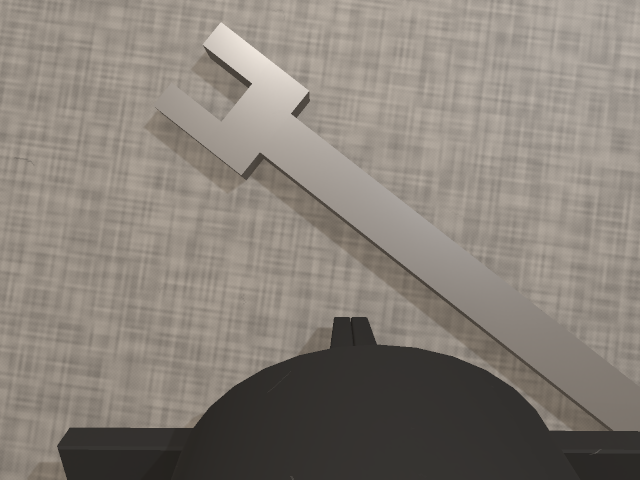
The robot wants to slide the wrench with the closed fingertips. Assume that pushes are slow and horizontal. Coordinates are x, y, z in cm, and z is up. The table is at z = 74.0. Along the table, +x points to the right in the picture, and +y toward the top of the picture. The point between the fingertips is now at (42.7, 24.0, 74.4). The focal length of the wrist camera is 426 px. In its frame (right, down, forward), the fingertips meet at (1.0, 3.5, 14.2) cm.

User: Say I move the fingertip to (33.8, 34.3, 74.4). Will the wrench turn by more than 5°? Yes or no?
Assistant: No

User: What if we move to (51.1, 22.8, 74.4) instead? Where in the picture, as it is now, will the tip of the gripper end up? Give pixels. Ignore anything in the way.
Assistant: (602, 378)

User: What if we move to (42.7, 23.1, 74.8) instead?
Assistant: (350, 373)

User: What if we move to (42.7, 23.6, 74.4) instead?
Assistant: (349, 355)

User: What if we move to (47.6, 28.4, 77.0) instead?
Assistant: (533, 202)
